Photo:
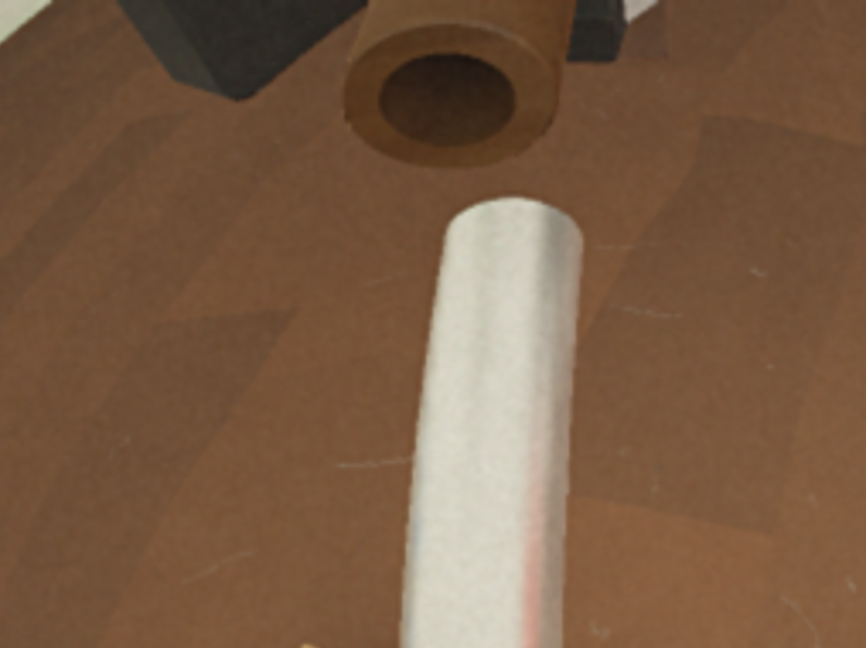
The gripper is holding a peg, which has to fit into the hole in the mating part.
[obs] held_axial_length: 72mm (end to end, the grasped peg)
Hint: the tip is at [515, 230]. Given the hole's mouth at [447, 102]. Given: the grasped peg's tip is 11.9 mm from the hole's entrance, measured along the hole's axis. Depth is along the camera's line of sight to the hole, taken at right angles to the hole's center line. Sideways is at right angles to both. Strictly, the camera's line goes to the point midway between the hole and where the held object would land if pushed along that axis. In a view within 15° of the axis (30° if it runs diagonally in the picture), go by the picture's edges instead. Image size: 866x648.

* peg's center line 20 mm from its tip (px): [494, 419]
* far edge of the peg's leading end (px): [508, 258]
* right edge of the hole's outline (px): [515, 109]
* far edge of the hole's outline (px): [440, 146]
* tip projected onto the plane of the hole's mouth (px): [529, 141]
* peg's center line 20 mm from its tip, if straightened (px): [493, 419]

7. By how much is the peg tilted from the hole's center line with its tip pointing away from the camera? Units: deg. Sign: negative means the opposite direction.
0

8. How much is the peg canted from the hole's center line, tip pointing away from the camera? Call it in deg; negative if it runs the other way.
0

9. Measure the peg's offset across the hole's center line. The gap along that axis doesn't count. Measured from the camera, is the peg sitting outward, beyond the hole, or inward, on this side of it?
Outward

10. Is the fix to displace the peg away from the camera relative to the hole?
No
